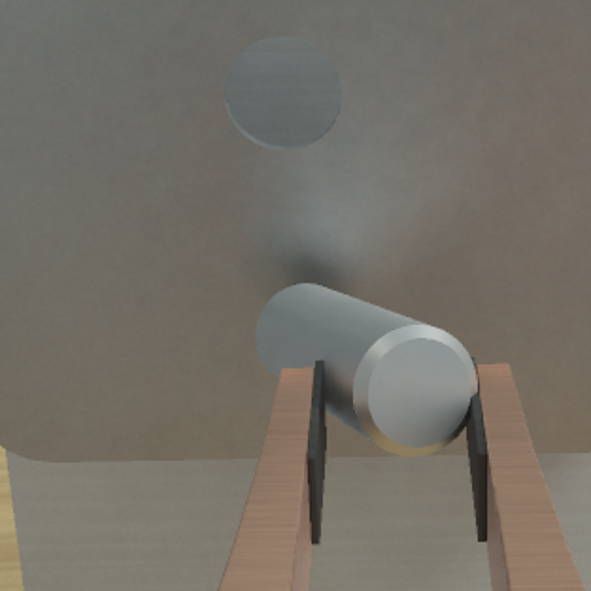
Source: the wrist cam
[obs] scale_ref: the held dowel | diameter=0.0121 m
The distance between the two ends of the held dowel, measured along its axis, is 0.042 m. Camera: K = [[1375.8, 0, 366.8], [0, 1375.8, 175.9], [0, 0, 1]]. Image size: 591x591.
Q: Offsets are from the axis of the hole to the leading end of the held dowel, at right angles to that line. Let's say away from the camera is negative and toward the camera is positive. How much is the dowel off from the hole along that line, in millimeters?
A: -27 mm
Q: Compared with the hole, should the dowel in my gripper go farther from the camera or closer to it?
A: It should go closer to the camera.
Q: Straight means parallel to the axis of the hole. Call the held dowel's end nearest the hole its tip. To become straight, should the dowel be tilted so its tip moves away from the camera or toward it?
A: It should be tilted so its tip moves toward the camera.
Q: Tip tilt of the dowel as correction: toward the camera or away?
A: As correction, the tip should be tilted 21° toward the camera.
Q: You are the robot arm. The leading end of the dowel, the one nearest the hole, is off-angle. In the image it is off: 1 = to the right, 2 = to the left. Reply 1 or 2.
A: 2
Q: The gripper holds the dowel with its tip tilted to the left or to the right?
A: The tip is tilted to the left.
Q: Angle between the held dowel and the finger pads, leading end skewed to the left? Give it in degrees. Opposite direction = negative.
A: 18
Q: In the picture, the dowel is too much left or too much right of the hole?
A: Too much right
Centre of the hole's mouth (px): [283, 94]
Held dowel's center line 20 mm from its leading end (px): [350, 357]
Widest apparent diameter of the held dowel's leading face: 83 px
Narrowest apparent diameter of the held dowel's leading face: 79 px
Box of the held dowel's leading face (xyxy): [262, 291, 342, 374]
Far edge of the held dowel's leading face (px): [300, 374]
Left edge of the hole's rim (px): [224, 84]
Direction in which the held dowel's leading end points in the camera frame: [-0.30, -0.02, 0.95]
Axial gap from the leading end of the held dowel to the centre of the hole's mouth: 7 mm
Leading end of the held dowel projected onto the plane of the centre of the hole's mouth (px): [305, 307]
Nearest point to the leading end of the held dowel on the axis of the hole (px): [279, 111]
